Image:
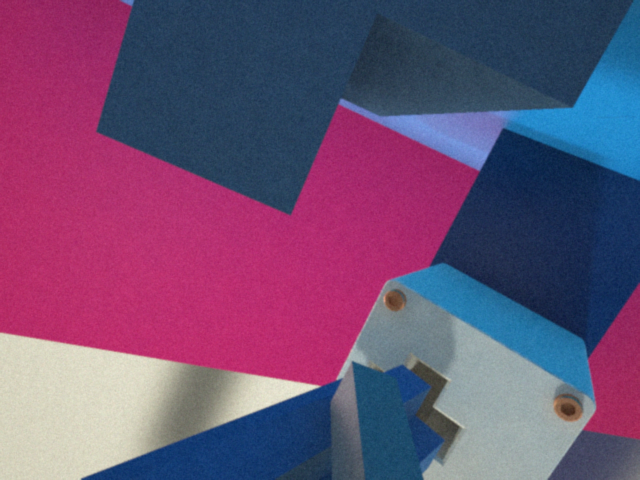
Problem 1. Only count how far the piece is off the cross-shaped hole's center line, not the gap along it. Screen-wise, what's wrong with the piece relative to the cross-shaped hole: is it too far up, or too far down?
It's too far up on the screen.
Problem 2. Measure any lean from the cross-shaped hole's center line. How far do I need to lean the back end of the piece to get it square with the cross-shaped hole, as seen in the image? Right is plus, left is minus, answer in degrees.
7.2°
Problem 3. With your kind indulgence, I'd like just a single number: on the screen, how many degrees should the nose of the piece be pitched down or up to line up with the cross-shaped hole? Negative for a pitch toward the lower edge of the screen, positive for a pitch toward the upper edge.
+4.2°
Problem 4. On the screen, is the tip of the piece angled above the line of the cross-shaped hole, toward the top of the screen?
No
